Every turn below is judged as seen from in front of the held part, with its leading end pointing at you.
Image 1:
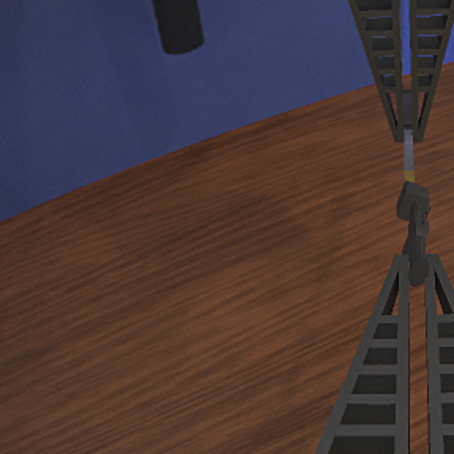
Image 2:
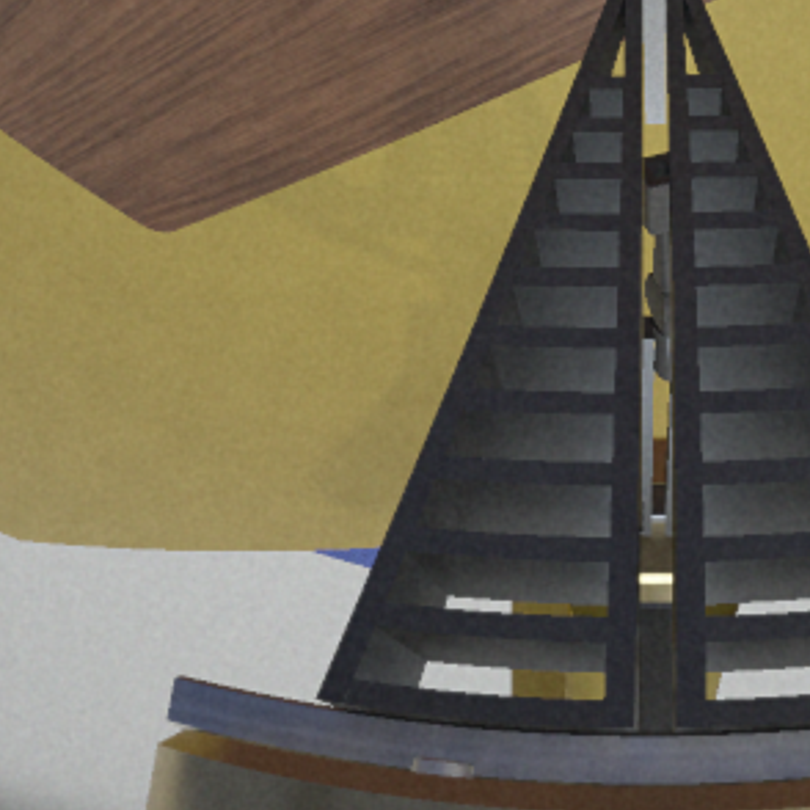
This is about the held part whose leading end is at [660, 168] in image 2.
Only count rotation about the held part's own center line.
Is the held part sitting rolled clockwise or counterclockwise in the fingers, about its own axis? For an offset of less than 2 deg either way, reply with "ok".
counterclockwise

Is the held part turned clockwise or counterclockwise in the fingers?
counterclockwise
